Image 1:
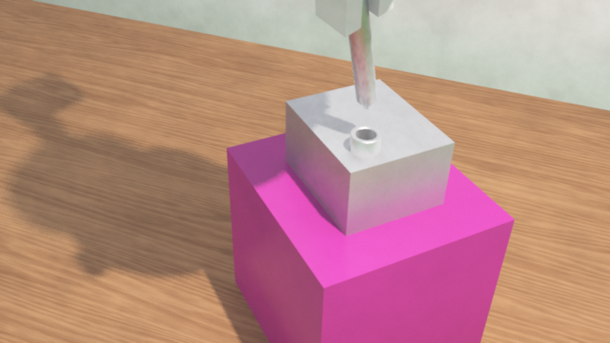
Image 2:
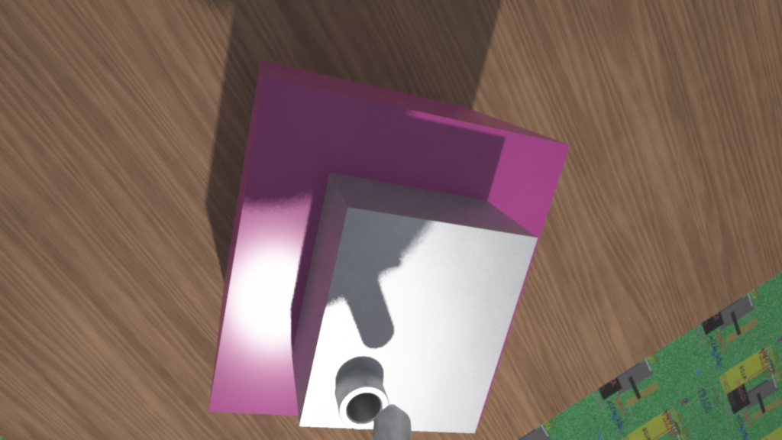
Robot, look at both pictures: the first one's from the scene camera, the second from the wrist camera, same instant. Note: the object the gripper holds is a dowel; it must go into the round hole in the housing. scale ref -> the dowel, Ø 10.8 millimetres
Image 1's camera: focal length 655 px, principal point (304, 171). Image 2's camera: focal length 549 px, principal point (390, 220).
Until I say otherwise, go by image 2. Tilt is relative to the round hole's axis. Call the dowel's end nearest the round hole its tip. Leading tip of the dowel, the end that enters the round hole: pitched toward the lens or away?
Away
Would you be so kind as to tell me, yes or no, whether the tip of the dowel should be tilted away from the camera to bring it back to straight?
No
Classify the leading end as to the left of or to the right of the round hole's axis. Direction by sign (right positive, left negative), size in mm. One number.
+7.9
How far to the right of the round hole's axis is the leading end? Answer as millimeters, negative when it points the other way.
+7.9
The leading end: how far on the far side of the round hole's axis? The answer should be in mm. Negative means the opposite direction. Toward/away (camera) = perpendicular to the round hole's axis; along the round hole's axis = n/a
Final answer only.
-4.5
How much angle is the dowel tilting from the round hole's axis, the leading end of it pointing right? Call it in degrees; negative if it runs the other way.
+12
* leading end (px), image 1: (367, 107)
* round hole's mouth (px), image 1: (365, 133)
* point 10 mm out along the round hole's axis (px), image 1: (367, 117)
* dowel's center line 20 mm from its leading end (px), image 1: (364, 76)
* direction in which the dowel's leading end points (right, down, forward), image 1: [0.15, 0.70, 0.69]
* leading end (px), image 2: (391, 408)
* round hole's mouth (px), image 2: (364, 408)
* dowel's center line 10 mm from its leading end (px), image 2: (392, 431)
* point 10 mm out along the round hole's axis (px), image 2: (370, 429)
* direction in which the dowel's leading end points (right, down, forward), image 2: [-0.01, -0.32, 0.95]
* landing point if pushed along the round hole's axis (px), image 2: (384, 388)
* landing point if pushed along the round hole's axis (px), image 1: (366, 124)
